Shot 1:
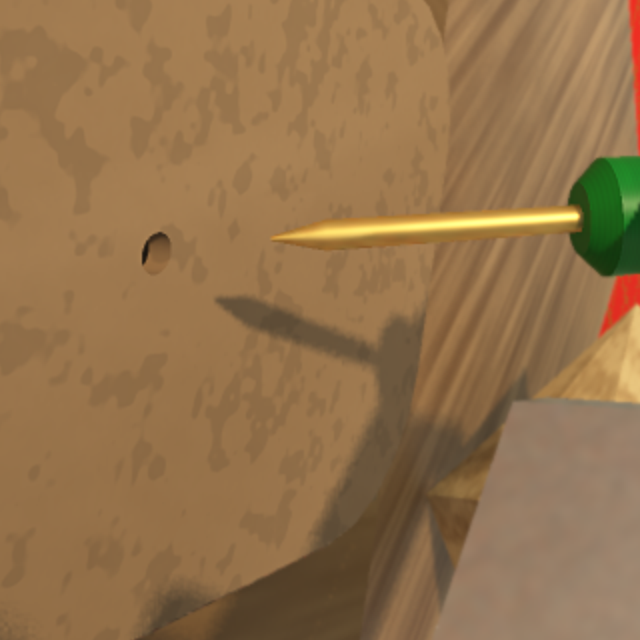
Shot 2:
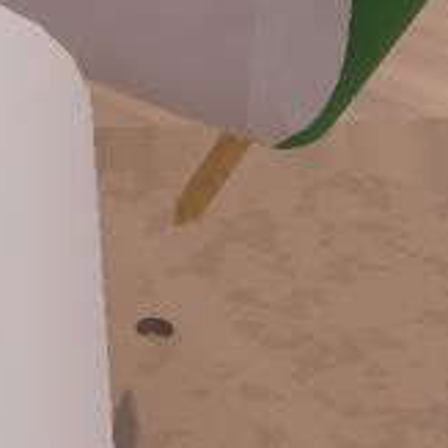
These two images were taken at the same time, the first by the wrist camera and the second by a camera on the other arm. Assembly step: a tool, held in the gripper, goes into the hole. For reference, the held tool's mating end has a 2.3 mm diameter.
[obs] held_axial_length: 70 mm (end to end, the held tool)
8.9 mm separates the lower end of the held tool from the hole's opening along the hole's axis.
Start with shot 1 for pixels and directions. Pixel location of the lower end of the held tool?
(271, 238)
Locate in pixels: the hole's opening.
(156, 253)
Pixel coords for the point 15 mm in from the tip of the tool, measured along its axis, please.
(488, 224)
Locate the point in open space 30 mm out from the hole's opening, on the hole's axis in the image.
(571, 279)
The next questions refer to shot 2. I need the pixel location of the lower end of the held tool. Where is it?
(176, 225)
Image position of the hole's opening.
(154, 328)
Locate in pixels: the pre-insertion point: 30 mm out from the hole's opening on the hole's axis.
(175, 5)
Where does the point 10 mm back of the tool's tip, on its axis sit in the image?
(213, 171)
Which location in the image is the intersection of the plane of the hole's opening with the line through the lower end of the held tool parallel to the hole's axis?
(169, 315)
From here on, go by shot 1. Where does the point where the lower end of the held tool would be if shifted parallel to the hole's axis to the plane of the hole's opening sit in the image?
(144, 230)
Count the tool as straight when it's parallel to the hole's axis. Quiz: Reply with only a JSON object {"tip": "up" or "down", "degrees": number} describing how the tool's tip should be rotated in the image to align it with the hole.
{"tip": "up", "degrees": 9}
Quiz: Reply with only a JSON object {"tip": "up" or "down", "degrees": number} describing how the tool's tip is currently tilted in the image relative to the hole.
{"tip": "down", "degrees": 9}
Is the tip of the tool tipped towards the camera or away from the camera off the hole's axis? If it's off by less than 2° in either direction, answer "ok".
towards
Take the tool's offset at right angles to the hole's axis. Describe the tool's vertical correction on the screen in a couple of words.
Move it down
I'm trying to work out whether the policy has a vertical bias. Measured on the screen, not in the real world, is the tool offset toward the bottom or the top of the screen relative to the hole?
Top
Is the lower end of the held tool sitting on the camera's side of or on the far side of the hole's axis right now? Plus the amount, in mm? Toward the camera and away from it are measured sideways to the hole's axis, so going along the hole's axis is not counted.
camera's side, 1.6 mm
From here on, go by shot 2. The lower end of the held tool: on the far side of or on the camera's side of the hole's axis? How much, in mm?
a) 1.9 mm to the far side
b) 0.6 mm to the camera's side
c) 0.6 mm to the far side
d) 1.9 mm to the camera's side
a
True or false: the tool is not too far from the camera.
False
